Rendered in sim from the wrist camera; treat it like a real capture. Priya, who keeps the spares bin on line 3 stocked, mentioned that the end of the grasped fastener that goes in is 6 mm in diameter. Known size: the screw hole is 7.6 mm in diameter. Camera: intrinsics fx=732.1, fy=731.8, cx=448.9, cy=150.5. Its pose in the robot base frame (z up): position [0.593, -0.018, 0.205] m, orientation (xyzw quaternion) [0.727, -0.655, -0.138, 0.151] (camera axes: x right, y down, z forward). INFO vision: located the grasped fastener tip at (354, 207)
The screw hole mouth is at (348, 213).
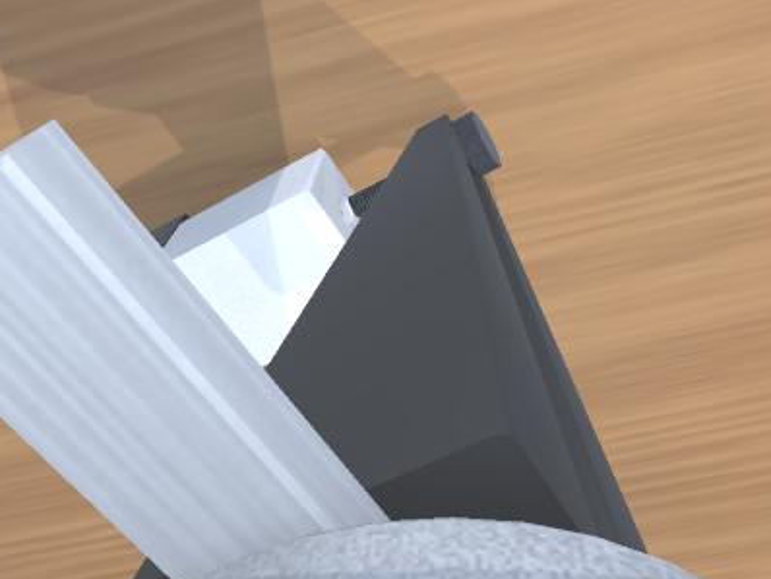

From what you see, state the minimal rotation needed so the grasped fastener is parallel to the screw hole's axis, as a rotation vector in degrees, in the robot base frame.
[0, 0, 0]

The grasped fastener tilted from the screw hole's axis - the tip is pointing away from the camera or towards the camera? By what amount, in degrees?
0.1° towards

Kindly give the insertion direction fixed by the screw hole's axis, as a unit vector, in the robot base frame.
[-0.58, 0.82, 0.00]

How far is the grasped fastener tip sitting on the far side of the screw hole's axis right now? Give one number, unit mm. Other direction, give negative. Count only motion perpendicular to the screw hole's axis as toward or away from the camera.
0.4

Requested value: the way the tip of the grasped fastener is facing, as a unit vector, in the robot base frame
[-0.58, 0.81, 0.00]
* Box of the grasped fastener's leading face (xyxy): [348, 196, 361, 218]
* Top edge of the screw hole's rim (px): (340, 198)
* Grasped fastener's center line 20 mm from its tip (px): (427, 169)
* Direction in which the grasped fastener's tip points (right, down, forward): [-0.87, 0.45, 0.20]
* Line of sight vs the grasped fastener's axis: 70.1°
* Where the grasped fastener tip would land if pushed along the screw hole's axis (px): (347, 210)
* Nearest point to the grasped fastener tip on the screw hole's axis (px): (355, 209)
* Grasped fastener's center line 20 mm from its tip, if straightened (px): (427, 170)
